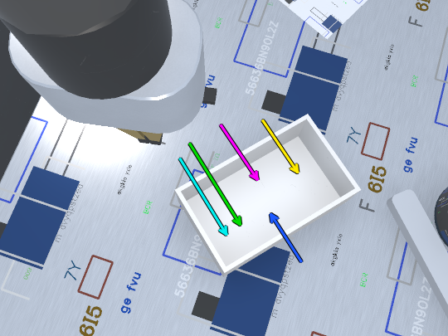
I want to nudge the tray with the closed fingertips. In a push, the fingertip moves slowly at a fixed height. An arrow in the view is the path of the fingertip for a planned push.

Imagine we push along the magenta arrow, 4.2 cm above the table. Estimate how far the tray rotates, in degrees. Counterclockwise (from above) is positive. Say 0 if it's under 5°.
0
